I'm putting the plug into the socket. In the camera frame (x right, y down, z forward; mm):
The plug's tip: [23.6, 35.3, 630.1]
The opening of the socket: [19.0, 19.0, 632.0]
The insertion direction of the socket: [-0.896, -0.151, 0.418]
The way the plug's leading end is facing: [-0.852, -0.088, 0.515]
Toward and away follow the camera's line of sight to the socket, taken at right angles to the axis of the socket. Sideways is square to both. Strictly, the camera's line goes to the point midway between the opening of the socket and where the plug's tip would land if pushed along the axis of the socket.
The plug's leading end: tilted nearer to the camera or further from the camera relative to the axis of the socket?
further

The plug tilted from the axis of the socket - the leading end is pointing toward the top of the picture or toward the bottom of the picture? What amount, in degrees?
down, 3 deg

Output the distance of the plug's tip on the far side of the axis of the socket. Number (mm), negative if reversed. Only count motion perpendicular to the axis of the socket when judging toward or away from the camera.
1.9

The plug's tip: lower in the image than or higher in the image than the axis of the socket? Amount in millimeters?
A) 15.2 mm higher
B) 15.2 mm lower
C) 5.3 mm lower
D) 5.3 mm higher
B
